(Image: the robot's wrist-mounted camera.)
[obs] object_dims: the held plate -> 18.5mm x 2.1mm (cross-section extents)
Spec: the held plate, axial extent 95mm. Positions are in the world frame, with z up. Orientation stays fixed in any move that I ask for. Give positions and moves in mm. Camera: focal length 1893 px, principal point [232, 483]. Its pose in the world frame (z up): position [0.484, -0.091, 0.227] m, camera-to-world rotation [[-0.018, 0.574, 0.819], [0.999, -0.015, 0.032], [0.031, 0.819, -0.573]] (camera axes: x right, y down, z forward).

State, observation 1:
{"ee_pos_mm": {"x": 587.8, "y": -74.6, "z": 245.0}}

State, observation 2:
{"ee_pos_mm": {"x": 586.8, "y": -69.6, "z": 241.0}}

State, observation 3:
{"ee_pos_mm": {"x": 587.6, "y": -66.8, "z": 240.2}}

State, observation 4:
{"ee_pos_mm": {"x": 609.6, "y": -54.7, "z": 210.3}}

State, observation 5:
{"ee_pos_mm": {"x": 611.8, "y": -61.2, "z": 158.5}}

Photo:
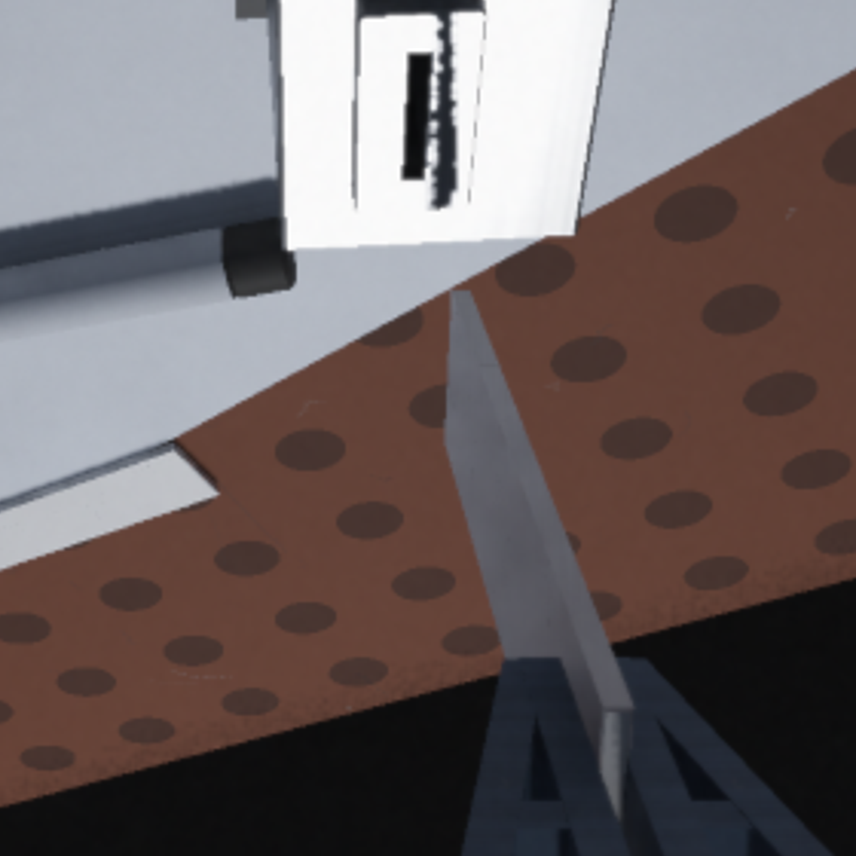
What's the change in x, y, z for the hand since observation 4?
{"x": 2.2, "y": -6.5, "z": -51.8}
